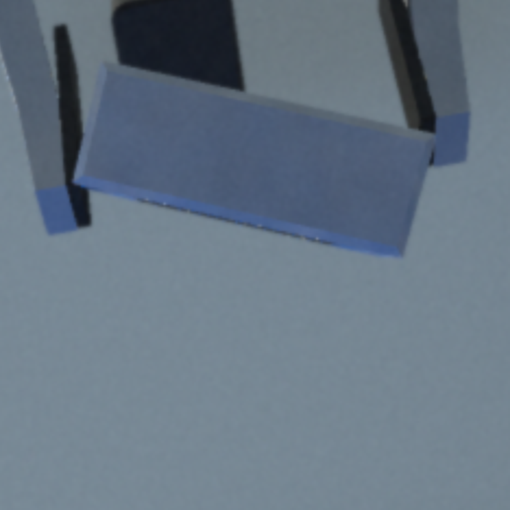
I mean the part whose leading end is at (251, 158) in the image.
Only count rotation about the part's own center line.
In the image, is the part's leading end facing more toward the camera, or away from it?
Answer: toward
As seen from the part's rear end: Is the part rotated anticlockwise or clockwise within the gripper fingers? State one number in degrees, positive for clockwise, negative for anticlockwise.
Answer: -23
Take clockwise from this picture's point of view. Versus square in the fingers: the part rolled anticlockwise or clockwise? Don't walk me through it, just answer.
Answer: clockwise
